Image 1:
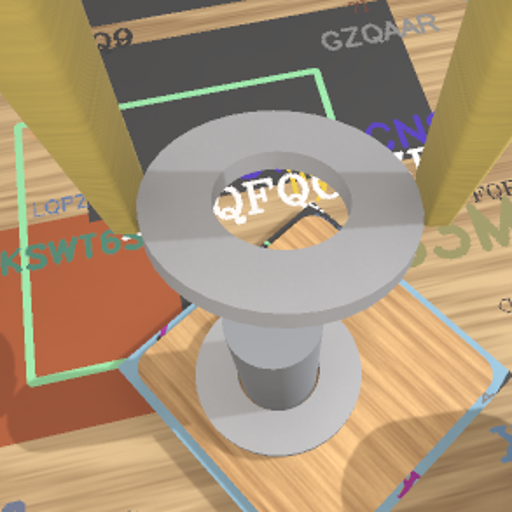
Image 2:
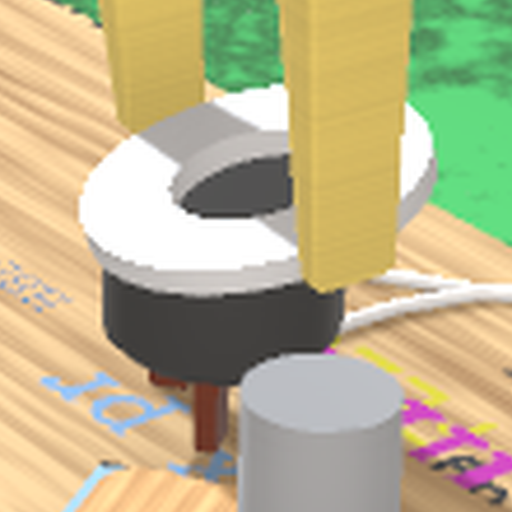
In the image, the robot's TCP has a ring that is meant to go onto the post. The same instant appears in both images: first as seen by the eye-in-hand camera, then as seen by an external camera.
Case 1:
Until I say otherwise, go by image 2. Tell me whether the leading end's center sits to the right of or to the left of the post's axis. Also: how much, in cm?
0.9 cm left

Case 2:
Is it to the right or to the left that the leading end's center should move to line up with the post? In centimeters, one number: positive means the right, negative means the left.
0.9

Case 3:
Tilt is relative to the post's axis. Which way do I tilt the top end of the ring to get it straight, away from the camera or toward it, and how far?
Away from the camera, 3 degrees

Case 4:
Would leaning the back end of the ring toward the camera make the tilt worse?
Yes

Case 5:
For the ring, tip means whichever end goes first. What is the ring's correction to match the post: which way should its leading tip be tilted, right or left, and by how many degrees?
Left, 14 degrees

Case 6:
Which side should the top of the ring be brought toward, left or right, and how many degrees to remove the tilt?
Right, 14°

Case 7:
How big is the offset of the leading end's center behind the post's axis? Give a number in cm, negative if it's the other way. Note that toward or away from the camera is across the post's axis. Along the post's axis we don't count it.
-0.2
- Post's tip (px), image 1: (272, 320)
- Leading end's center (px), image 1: (280, 214)
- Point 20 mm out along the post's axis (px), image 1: (268, 283)
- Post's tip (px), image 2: (321, 392)
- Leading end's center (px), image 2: (261, 199)
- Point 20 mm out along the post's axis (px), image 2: (325, 265)
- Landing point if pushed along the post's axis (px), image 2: (257, 395)
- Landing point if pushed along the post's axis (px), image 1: (284, 284)

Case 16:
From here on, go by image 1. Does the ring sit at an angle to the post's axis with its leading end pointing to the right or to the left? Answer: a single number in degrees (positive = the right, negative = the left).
-5
